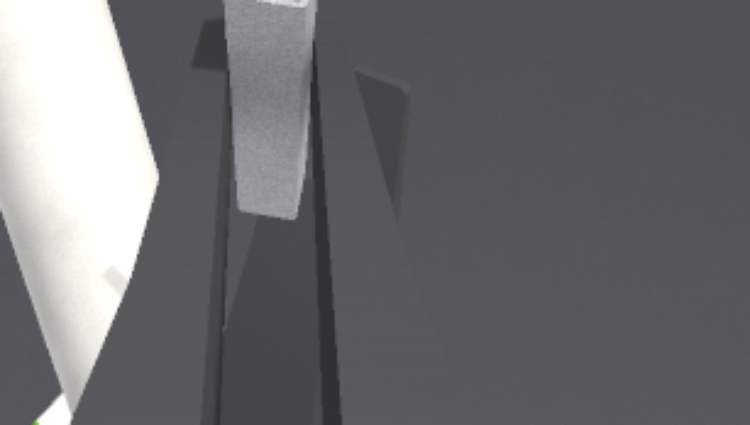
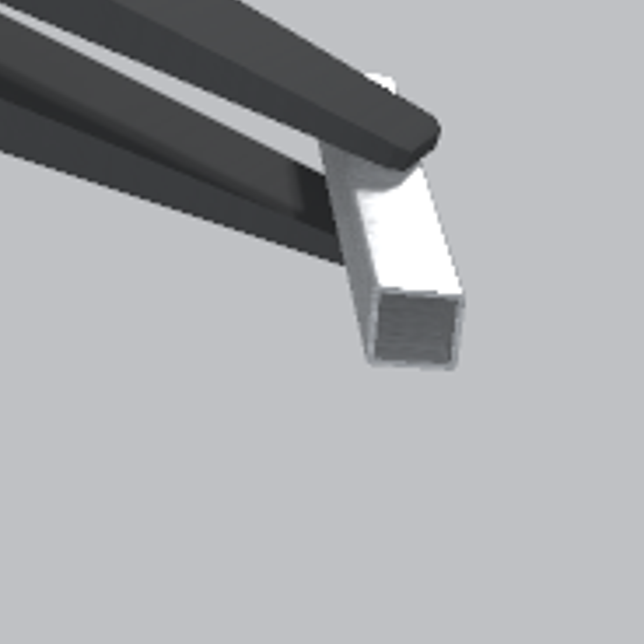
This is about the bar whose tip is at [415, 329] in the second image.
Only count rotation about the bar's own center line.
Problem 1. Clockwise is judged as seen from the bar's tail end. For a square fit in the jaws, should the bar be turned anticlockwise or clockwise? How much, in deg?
11° anticlockwise
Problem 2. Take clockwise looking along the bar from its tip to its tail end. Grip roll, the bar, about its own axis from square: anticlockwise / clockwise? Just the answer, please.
anticlockwise
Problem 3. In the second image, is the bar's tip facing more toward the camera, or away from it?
toward
